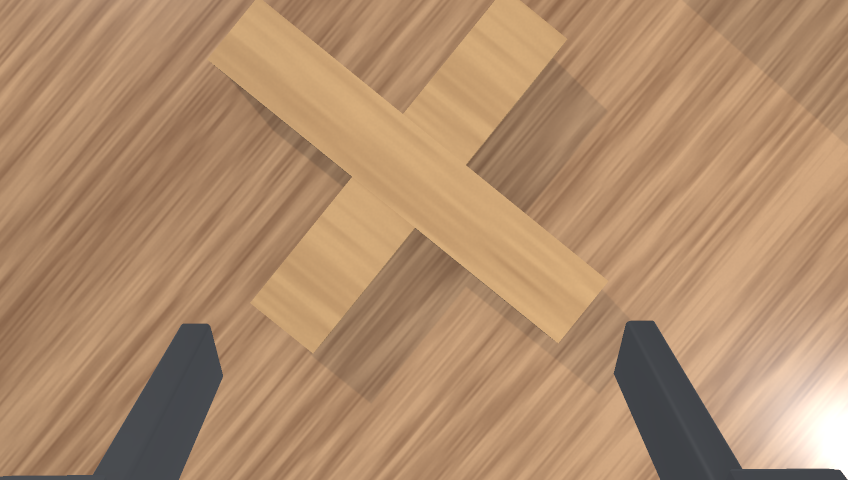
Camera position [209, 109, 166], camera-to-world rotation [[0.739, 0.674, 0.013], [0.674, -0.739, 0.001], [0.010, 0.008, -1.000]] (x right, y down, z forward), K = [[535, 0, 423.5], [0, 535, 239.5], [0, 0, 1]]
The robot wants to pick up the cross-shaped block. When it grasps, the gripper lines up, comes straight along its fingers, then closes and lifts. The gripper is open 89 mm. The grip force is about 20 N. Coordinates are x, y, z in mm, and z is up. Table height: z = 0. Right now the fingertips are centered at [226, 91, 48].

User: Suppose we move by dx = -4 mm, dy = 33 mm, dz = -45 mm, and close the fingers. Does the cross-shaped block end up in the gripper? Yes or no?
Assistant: No

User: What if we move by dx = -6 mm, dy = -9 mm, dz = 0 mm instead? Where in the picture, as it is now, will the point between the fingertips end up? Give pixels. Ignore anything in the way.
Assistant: [370, 362]

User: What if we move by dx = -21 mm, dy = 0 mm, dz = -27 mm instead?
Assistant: [361, 275]
